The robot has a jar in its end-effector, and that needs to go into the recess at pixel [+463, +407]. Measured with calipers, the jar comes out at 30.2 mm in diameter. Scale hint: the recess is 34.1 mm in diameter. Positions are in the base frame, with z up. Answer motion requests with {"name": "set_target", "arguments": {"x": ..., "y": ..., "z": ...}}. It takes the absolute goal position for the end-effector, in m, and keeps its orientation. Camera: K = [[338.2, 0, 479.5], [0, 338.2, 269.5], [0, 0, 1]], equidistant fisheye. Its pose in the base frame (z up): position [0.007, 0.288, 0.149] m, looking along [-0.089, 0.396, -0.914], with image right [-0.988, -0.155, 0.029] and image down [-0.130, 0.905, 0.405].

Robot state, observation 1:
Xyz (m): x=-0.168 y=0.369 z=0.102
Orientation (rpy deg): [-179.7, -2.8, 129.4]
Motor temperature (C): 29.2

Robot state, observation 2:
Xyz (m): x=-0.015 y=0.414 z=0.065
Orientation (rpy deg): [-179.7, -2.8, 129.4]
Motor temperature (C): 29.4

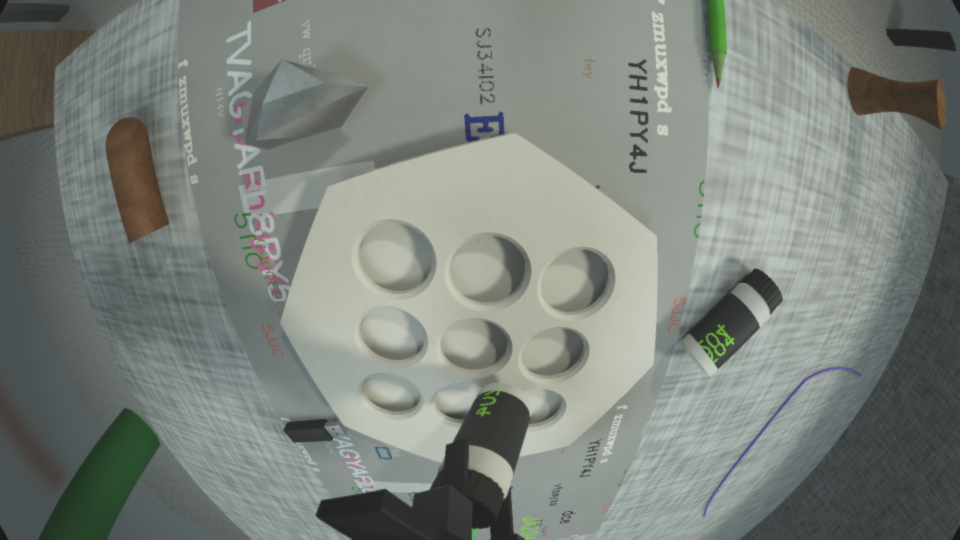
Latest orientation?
[-179.7, -2.8, 129.4]

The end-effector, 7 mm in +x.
{"name": "set_target", "arguments": {"x": -0.008, "y": 0.414, "z": 0.065}}

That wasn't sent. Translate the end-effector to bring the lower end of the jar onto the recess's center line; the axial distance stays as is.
{"name": "set_target", "arguments": {"x": 0.005, "y": 0.429, "z": 0.065}}
